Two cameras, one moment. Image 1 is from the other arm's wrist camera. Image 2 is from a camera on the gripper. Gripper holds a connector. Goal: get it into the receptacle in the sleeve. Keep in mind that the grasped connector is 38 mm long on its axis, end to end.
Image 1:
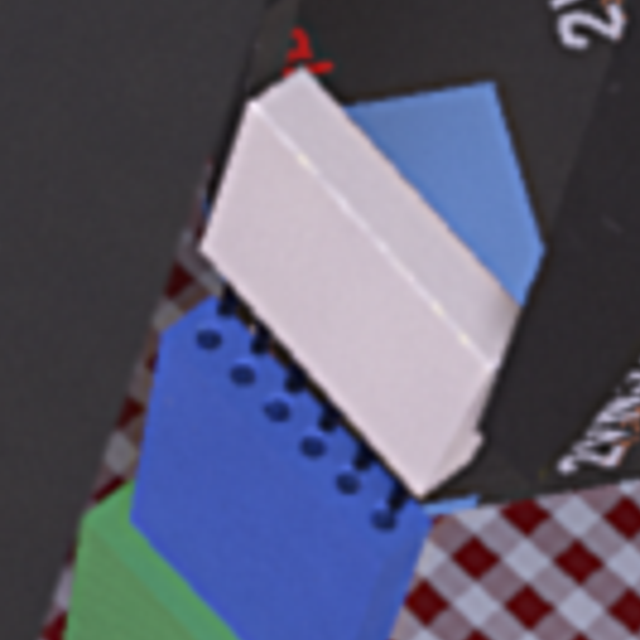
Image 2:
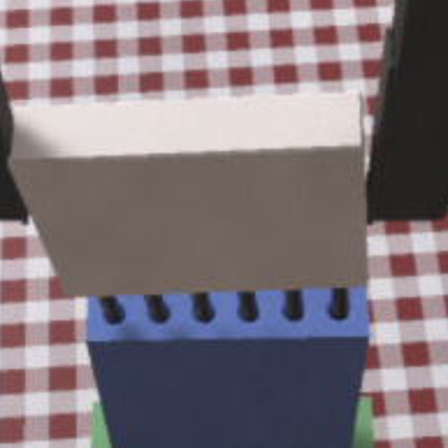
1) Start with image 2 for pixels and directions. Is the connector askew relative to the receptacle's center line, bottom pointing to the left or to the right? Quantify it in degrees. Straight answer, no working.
4.6° right
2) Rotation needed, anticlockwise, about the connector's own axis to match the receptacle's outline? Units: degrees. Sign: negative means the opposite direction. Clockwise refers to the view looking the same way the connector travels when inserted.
1.1
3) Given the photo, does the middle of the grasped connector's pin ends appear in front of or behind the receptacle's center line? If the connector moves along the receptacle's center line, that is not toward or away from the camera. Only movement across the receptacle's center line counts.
In front
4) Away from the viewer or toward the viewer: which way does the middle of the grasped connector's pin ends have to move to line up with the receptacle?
Away
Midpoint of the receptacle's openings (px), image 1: (296, 425)
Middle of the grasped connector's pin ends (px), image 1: (310, 405)
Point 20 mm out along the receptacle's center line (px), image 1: (324, 322)
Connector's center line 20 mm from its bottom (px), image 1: (352, 311)
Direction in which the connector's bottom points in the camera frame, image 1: [-0.03, 0.32, 0.95]
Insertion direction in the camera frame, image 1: [0.02, 0.37, 0.93]
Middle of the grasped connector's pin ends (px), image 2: (227, 313)
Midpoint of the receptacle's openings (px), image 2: (227, 312)
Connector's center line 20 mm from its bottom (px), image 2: (207, 226)
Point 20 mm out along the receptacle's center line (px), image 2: (224, 225)
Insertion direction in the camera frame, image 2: [0.00, 0.52, 0.85]
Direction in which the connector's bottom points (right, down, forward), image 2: [0.08, 0.52, 0.85]
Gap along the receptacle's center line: 2.6 mm
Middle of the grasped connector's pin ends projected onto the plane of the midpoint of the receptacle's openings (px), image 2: (227, 323)
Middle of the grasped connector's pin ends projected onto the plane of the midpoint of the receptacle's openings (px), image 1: (306, 418)
